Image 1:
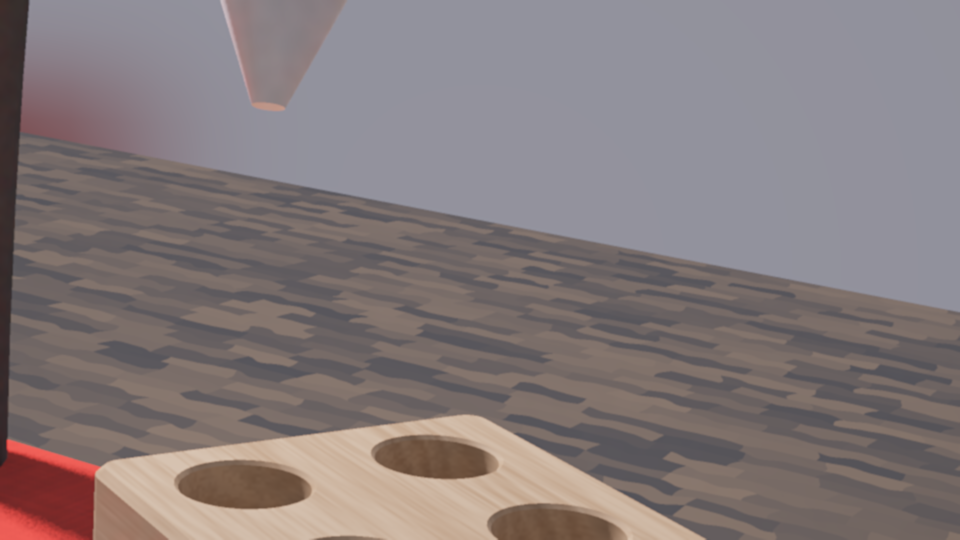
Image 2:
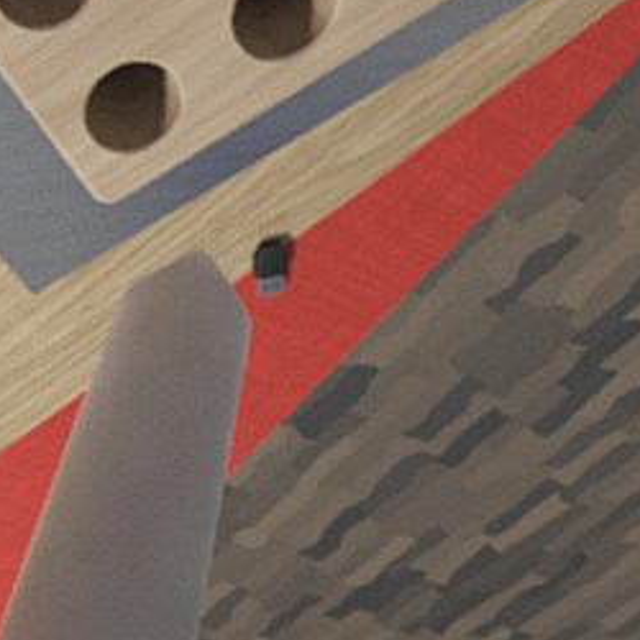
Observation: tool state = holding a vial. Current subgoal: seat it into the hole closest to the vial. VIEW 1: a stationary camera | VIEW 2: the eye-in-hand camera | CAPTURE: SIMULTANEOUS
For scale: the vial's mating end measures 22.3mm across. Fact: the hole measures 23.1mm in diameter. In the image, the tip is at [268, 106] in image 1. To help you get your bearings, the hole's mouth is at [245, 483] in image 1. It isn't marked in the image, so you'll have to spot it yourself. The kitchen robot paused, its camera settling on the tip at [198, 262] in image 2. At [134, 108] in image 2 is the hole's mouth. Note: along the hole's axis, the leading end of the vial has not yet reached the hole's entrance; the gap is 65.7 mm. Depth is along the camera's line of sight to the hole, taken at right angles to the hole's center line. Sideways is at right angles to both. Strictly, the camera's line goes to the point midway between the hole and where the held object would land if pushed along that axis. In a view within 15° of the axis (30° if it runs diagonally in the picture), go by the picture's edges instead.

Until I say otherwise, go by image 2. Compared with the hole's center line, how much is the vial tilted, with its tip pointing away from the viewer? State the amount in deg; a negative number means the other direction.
+11
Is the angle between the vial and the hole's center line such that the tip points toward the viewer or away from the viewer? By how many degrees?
11° away
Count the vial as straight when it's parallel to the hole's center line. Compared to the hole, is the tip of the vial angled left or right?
Right.
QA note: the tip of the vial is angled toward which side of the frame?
Right
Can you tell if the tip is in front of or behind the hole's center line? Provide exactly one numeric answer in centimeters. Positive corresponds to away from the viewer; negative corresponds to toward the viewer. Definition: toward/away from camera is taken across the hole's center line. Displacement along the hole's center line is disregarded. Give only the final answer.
-0.1
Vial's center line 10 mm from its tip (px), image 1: [275, 47]
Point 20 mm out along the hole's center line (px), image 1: [250, 372]
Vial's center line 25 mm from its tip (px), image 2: [177, 343]
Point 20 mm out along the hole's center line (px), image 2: [150, 148]
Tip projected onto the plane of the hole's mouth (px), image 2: [132, 105]
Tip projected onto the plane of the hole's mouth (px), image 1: [250, 483]
